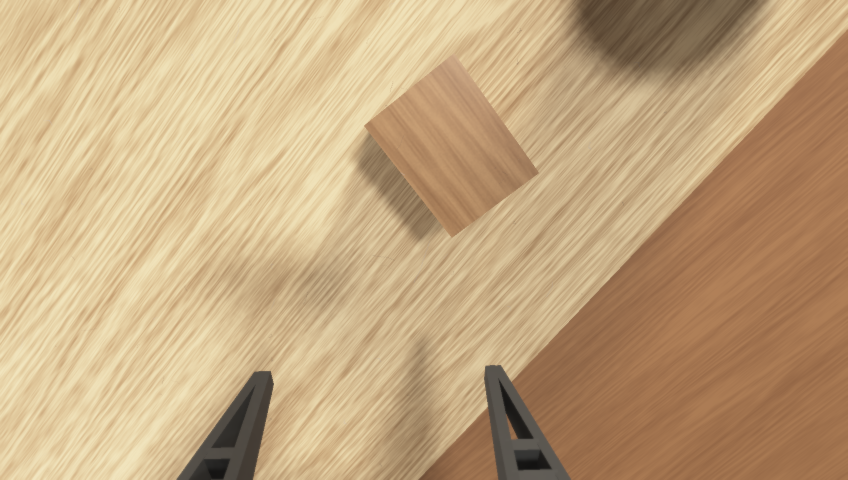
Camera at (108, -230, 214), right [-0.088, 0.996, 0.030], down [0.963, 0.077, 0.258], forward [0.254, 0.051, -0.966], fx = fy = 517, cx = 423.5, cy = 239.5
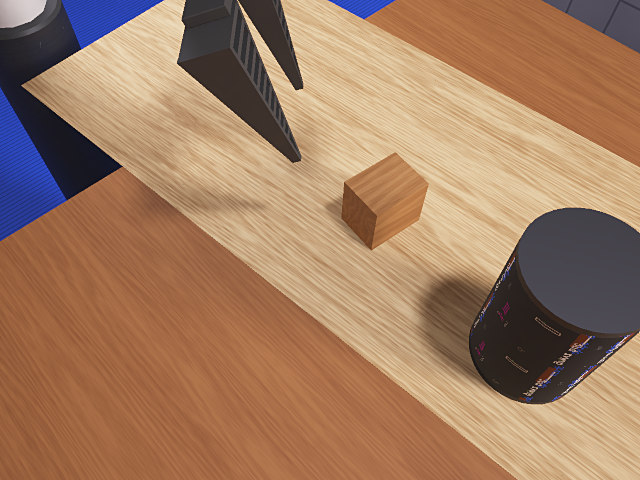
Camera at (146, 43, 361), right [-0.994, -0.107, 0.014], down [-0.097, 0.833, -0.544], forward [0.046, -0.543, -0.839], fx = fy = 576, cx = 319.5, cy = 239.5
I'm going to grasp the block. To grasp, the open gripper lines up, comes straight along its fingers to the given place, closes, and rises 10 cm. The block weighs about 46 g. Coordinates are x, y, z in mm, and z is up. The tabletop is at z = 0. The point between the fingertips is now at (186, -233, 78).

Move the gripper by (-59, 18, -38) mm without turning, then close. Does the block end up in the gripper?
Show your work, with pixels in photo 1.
Open fingertips: (359, 164) and (542, 161)
Their height above the table: 40 mm
Way in: clear.
The fingers overlap it by 6 mm from their tips.
Width at the pads: 48 mm
Once gripped, the pads press on it about 10° from head-on.
Weight: about 46 g
Center of mass: (447, 144)
The pads can hold that.
Answer: Yes

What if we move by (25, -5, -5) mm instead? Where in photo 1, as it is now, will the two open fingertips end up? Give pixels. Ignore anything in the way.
(258, 441) and (456, 435)
